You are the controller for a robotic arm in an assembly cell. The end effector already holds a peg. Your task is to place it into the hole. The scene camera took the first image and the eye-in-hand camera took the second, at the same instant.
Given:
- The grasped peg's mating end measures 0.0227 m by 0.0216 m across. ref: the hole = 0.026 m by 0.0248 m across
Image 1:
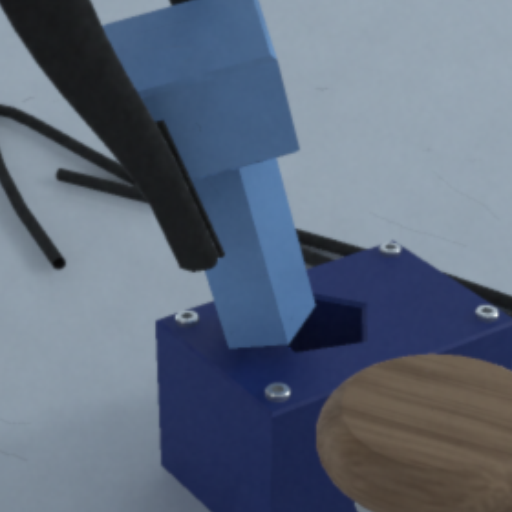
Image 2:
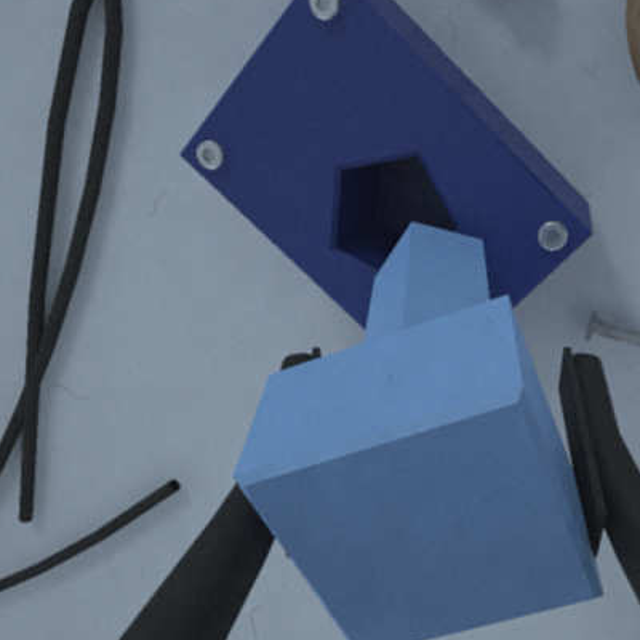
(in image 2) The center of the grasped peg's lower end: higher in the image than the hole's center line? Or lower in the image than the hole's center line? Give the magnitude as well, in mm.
lower, 10.0 mm
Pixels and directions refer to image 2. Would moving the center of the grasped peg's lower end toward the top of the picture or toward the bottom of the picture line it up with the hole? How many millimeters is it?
up, 10.0 mm
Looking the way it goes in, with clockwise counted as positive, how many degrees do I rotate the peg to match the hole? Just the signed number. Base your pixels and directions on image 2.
-27
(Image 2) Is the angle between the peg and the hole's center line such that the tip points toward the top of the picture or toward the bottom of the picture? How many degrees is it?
up, 11 degrees
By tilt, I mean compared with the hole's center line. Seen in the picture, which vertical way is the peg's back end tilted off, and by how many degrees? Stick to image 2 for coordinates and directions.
Down, 11°
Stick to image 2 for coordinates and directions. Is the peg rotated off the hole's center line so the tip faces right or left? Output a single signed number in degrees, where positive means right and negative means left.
-9
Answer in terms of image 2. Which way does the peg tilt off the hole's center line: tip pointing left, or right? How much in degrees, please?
left, 9 degrees
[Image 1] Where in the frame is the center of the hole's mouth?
[315, 320]
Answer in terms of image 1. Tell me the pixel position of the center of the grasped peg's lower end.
[265, 319]
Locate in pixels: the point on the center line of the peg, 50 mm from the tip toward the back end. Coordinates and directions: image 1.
[212, 135]
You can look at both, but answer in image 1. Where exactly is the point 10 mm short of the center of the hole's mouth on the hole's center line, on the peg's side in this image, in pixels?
[316, 284]
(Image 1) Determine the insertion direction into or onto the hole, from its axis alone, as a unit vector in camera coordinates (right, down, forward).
[-0.02, 0.81, 0.59]
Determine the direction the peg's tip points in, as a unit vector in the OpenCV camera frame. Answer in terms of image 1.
[0.21, 0.72, 0.67]
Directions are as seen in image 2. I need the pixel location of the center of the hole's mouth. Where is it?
[389, 219]
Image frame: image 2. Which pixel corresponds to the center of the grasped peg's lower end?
[434, 275]
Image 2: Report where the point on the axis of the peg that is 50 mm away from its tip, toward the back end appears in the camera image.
[431, 426]
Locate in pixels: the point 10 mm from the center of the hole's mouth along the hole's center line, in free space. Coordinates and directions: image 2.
[377, 227]
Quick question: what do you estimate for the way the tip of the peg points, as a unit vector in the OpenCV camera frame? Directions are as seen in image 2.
[0.00, -0.54, 0.84]
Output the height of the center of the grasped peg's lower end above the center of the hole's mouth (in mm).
5.1 mm
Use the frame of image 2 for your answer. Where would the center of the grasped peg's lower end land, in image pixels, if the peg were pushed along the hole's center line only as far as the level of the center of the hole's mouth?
[438, 269]
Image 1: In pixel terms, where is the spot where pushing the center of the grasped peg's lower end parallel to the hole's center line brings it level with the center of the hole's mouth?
[265, 337]
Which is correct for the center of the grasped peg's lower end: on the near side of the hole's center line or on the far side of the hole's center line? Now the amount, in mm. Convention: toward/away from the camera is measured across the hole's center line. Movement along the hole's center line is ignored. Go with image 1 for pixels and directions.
near side, 7.9 mm
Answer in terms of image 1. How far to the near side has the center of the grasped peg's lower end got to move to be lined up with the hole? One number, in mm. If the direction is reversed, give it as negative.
-7.9
